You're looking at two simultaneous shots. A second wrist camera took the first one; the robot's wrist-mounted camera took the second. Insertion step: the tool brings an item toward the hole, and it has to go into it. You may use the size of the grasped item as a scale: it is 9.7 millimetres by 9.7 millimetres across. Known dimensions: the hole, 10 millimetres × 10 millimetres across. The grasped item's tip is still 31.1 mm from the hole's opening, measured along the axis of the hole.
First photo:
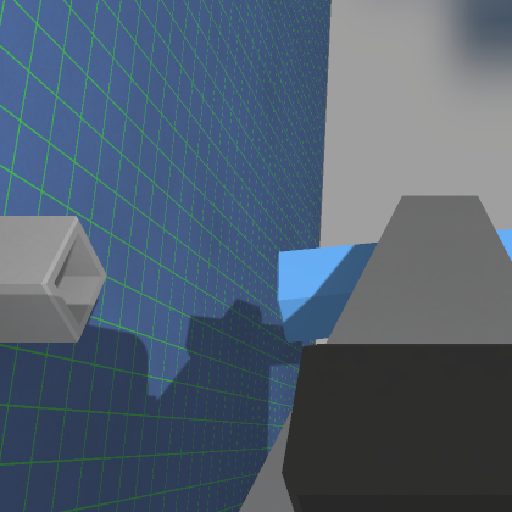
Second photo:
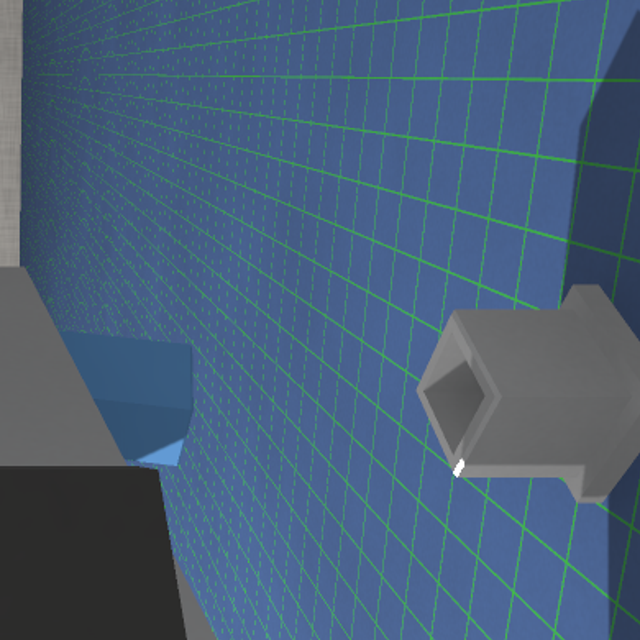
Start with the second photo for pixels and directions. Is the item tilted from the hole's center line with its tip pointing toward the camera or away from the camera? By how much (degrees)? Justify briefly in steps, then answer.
Tip at [186, 405]
10 mm back along its center line: [96, 395]
If it were straight, that would be at [96, 405]
The difference has a component of 1.0 px away from the camera
At about 1.13 px/mm, that's 1.0 / 1.13 = 0.9 mm
Its back end leans asin(0.9 / 10) = 5° that way, so its tip points toward the camera
Final answer: 5° toward
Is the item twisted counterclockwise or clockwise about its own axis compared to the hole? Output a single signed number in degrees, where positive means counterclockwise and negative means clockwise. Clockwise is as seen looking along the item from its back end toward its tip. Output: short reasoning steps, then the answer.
Across its tip, its midline runs from [185, 374] to [186, 439]
Matched to the hole, that would run from [185, 374] to [186, 438]
So it's rolled about 1° clockwise
Final answer: -1
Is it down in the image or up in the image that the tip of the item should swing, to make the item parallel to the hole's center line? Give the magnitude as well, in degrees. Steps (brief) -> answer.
Tip at [186, 405]
10 mm back along its center line: [96, 395]
If it were straight, that would be at [96, 405]
The difference has a component of 10.3 px up in the image
At about 8.94 px/mm, that's 10.3 / 8.94 = 1.2 mm
Its back end leans asin(1.2 / 10) = 7° that way, so its tip points down in the image
Final answer: 7° up
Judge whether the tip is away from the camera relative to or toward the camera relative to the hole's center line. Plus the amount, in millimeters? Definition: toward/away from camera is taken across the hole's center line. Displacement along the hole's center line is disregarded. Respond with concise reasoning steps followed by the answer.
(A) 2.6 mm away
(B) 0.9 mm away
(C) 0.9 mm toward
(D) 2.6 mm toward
The second photo: tip at [186, 405], hole at [452, 393]
The first photo: tip at [282, 297], hole at [79, 279]
Let g be the gap along the axis, d the offset away from the second photo's camera, and s the offset downward in the second photo
s ≈ 1.4 mm
In the second photo it looks 26.7 mm out along the axis: 0.9 g + 0.44 d = 26.7
In the first photo it looks 2.7 mm across the axis (down is positive): -0.99 d + 0.12 s = 2.7
Solving: g = 30.9 mm, d = -2.6 mm
Final answer: D
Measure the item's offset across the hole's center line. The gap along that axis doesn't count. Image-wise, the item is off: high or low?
Low
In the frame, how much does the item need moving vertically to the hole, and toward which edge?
1.4 mm, toward the top edge
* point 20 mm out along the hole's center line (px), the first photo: [210, 279]
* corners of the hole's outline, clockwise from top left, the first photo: [78, 232], [101, 276], [79, 325], [53, 282]
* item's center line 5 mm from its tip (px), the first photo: [315, 293]
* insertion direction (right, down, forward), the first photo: [-1.00, 0.00, 0.00]
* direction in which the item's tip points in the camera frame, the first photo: [-0.99, 0.10, -0.11]
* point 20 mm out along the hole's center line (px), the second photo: [277, 393]
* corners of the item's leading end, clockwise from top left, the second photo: [192, 344], [193, 410], [179, 466], [179, 401]
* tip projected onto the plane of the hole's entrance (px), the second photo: [464, 405]
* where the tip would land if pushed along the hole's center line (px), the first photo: [74, 297]
